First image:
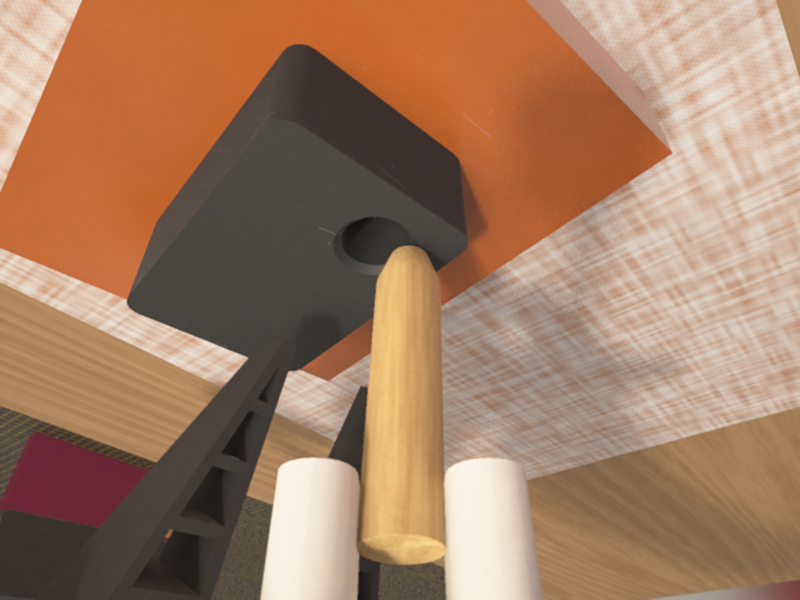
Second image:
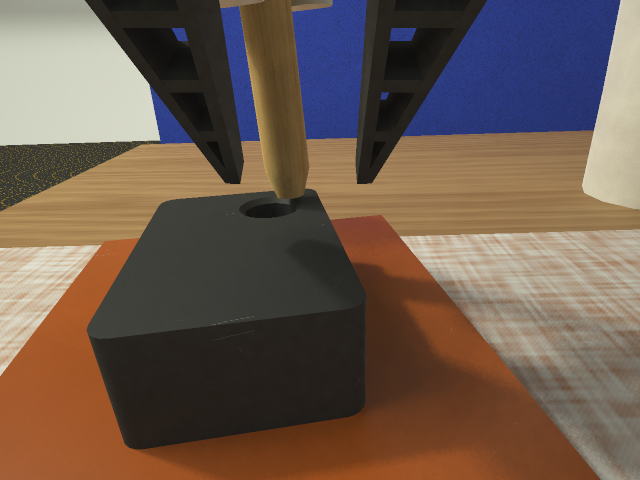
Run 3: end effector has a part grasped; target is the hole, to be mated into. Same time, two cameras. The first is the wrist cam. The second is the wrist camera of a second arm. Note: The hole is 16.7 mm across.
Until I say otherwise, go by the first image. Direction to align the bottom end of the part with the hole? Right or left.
left
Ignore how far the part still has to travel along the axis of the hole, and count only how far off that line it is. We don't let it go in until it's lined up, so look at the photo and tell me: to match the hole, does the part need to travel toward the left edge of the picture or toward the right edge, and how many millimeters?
Toward the left edge, 7.9 mm
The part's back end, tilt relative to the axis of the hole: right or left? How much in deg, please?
1.8° left
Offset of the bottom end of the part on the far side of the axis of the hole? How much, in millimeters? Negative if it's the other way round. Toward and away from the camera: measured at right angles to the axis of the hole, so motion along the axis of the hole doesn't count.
+1.7
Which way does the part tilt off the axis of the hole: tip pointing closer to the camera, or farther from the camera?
farther
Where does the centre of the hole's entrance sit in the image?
(375, 247)
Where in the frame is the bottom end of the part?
(409, 259)
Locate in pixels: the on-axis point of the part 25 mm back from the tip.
(406, 344)
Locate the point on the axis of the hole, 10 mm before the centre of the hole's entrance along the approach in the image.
(374, 279)
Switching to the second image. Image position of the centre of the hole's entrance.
(270, 206)
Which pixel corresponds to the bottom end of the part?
(290, 194)
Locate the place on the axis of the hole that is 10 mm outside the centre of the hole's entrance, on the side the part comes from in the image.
(267, 176)
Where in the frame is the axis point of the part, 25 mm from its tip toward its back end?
(280, 117)
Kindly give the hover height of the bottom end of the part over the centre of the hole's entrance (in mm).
2.2
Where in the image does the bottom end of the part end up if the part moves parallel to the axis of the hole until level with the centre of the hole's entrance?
(291, 201)
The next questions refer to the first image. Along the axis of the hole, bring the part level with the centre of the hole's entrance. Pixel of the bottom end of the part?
(409, 252)
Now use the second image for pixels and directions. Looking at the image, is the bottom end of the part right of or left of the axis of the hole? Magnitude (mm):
7.0 mm right
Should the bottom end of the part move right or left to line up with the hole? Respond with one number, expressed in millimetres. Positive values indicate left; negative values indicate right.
+7.0
